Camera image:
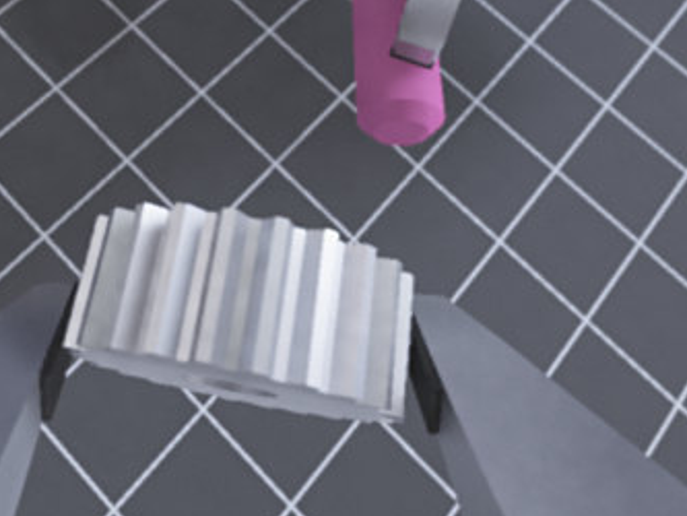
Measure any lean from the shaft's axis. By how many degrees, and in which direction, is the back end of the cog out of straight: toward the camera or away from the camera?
3°, away from the camera

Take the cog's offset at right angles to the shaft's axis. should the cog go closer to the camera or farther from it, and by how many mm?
closer to the camera, 7.5 mm

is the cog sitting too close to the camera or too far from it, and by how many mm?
too far from the camera, 7.5 mm

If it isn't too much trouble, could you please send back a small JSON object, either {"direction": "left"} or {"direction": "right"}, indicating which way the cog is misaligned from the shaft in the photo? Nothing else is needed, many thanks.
{"direction": "left"}

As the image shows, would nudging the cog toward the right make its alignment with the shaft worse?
No

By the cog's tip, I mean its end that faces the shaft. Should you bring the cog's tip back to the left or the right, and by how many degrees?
The left, 7°

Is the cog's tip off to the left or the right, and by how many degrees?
The right, 7°

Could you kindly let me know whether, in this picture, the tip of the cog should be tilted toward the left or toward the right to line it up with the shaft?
The tip should be tilted toward the left.
